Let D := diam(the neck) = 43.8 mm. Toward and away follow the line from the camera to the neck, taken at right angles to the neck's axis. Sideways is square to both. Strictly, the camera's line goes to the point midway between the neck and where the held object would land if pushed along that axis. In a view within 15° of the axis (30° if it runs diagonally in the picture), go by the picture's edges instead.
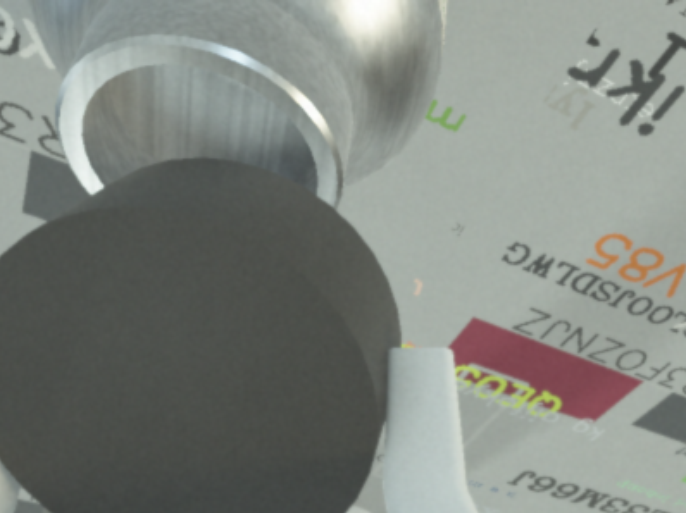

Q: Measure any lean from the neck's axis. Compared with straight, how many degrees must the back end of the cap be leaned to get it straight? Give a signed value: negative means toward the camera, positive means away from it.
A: +24°
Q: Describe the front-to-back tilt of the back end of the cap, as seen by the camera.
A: Leaning toward the camera
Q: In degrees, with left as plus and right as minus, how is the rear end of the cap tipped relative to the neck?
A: +12°
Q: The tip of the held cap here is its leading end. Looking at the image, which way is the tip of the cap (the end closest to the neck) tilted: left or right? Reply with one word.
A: right
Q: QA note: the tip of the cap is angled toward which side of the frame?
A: Right
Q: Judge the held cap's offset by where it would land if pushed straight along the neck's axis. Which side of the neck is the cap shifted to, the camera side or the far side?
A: The far side, 2.5 mm.
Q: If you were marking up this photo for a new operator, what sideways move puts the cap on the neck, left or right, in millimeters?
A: Left, 9.9 mm
